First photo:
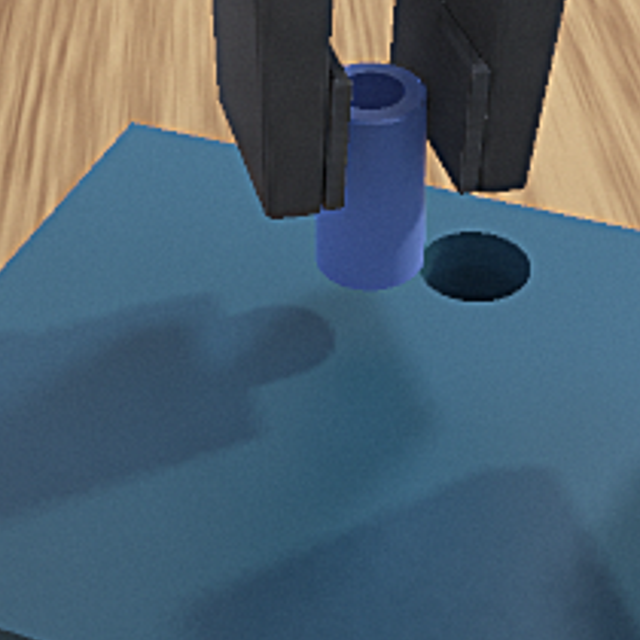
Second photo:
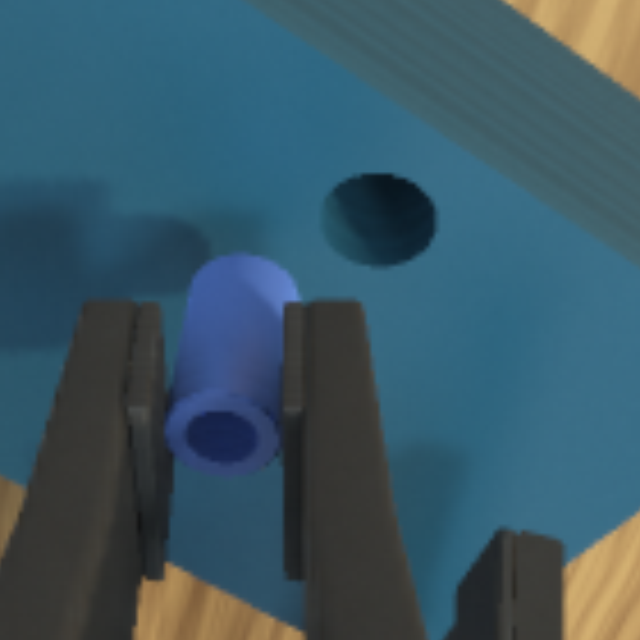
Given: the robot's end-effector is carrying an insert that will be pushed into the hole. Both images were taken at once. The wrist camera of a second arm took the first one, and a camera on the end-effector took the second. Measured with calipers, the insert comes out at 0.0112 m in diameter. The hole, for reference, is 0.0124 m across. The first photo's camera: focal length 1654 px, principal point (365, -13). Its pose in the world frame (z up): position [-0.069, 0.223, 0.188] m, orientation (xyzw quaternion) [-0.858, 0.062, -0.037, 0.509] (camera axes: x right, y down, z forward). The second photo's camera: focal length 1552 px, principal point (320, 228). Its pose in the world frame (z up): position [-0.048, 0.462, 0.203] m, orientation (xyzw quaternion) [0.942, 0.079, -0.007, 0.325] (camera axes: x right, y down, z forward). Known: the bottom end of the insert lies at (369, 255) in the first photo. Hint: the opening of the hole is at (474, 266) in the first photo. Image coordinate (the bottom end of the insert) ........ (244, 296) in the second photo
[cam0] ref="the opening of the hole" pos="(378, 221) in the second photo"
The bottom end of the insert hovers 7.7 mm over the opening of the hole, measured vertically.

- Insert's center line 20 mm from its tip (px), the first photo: (370, 91)
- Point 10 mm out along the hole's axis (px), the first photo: (477, 191)
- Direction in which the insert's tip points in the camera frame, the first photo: [0.00, 0.88, 0.48]
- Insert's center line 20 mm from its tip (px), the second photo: (221, 436)
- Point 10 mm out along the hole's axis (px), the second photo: (374, 282)
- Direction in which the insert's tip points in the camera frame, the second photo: [0.06, -0.61, 0.79]
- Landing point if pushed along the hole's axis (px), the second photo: (251, 250)
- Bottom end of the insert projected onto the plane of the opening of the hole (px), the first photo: (369, 314)
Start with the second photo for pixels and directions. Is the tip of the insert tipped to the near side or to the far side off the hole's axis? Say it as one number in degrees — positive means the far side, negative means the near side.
0.0
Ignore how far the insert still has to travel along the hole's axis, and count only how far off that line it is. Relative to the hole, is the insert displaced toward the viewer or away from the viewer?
Away from the viewer
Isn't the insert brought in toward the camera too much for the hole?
No
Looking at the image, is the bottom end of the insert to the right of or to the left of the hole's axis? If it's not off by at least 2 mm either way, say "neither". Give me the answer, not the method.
Left
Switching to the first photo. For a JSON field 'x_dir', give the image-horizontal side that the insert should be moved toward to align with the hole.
right
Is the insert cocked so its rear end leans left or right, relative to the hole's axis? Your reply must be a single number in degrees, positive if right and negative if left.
0.0
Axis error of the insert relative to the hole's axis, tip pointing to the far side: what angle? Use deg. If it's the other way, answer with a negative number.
0.0
